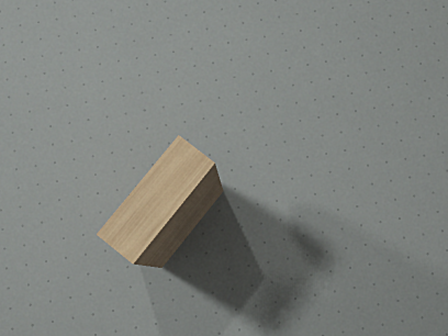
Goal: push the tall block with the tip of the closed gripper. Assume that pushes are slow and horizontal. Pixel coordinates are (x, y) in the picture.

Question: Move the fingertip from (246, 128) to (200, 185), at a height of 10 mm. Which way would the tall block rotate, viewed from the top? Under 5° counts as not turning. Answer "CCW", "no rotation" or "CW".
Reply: no rotation
